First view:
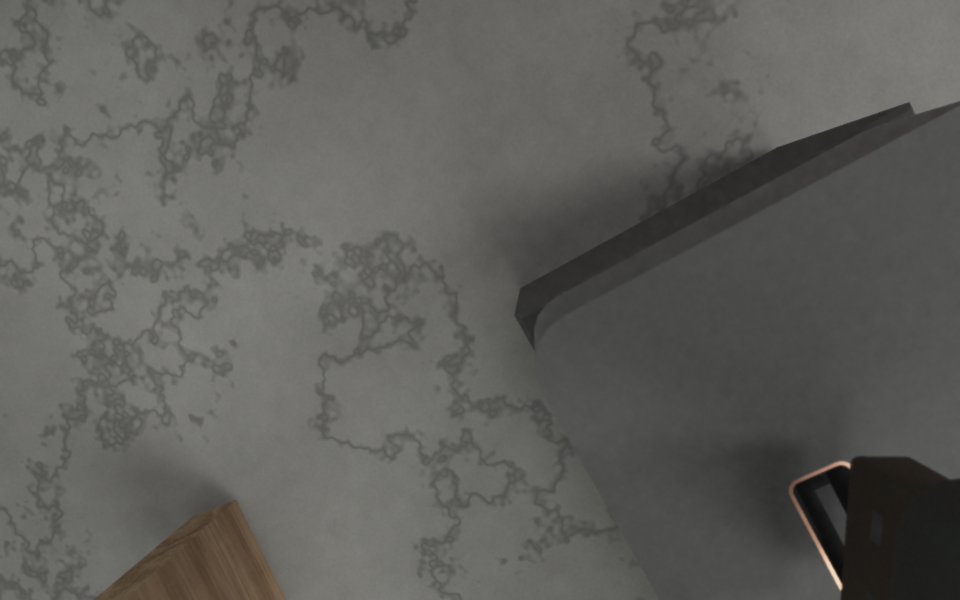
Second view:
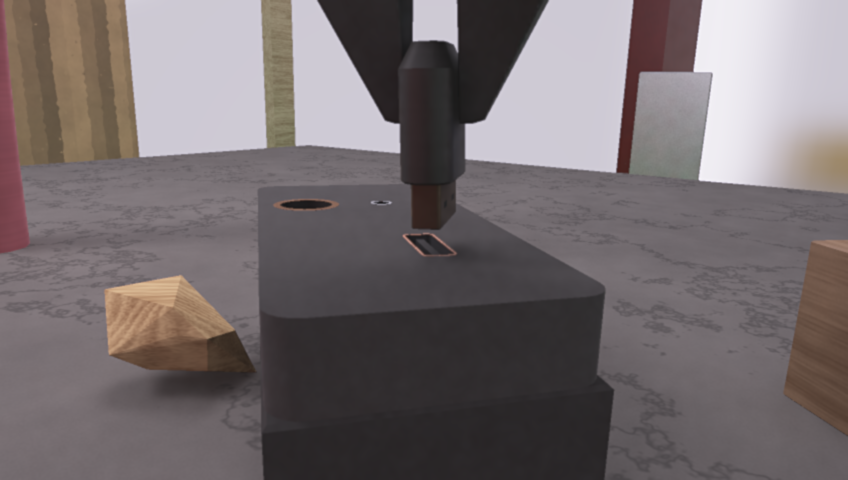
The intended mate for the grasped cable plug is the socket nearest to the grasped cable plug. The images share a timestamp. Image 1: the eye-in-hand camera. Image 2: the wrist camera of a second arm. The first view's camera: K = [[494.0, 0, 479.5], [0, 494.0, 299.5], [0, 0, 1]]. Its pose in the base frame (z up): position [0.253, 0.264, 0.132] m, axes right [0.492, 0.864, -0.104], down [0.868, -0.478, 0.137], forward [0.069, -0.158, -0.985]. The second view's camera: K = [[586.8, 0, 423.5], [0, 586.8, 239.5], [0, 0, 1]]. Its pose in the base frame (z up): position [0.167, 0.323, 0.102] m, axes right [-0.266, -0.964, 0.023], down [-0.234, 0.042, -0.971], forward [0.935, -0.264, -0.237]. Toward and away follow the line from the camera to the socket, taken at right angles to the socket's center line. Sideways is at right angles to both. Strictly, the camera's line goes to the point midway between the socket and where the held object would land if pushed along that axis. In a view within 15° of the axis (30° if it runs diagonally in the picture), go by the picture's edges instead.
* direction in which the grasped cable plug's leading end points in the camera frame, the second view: [0.01, 0.97, 0.25]
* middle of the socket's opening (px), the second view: (428, 244)
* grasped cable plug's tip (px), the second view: (435, 219)
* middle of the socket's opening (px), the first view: (854, 543)
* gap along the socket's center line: 7.8 mm
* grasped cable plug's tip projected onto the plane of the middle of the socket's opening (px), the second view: (434, 249)

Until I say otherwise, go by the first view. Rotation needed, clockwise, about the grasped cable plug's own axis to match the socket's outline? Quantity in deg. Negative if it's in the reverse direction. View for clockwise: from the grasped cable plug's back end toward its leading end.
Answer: -28

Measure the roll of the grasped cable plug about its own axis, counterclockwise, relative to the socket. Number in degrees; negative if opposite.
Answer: -28
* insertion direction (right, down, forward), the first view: [0.10, -0.14, 0.99]

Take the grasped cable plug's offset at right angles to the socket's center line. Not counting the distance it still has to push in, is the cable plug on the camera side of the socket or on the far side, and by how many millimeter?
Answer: On the camera side, 5.7 mm.

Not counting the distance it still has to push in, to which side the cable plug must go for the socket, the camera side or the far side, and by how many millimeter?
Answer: To the far side, 5.7 mm.
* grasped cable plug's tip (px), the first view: (874, 542)
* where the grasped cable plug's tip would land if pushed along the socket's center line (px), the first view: (835, 506)

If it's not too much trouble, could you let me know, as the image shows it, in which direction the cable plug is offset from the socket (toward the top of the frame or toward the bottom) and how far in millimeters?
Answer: Toward the top of the frame, 1.9 mm

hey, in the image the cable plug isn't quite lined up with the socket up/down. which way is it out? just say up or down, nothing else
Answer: up
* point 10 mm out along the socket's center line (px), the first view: (909, 597)
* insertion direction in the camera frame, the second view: [-0.02, 0.97, 0.24]
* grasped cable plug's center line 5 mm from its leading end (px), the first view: (907, 569)
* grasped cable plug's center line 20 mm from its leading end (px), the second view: (434, 139)
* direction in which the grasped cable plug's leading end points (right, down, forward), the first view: [0.07, -0.12, 0.99]

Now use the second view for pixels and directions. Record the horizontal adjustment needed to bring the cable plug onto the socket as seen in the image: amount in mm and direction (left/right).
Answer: 1.6 mm left

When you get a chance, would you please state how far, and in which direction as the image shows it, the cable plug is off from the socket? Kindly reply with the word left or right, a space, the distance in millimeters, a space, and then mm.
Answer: right 1.6 mm
